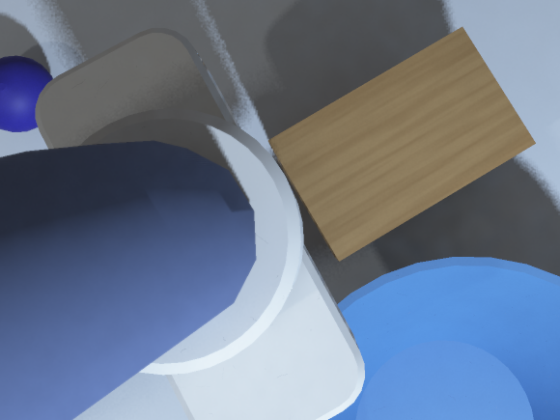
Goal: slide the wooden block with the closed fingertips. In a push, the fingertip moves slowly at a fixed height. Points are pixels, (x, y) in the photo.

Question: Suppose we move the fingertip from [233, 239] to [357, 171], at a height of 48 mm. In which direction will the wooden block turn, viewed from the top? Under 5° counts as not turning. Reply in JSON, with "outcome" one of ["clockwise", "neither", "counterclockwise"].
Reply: {"outcome": "neither"}
